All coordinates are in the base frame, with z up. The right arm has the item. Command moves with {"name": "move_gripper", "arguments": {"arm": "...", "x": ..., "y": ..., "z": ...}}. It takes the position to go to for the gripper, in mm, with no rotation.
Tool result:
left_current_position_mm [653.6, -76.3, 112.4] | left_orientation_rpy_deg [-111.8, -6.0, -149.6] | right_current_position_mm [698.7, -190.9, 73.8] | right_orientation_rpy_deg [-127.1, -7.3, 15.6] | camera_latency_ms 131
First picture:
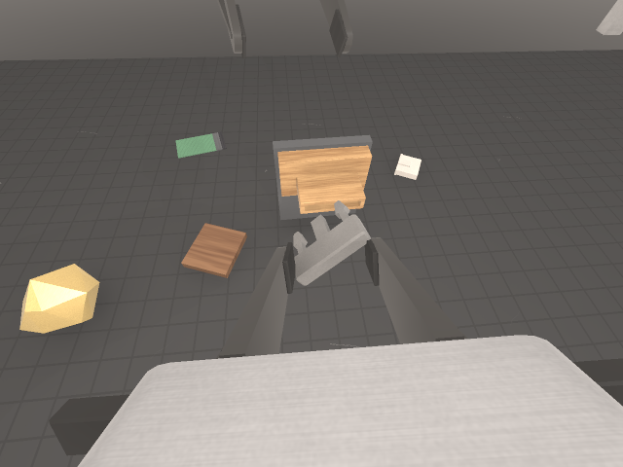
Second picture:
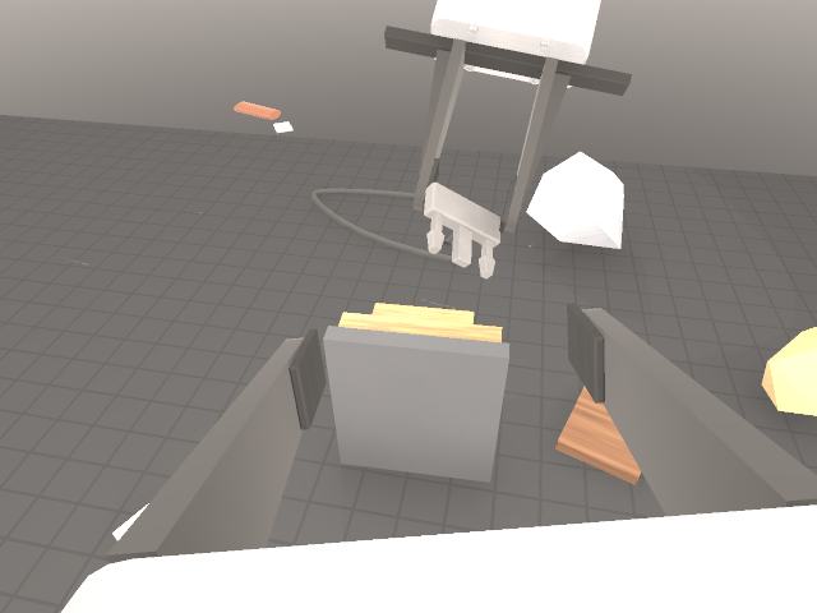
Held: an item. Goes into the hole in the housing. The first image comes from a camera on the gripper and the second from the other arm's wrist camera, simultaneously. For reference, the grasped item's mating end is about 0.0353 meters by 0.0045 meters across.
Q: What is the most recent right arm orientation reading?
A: [-127.1, -7.3, 15.6]
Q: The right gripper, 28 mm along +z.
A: {"name": "move_gripper", "arguments": {"arm": "right", "x": 698.7, "y": -190.9, "z": 101.8}}
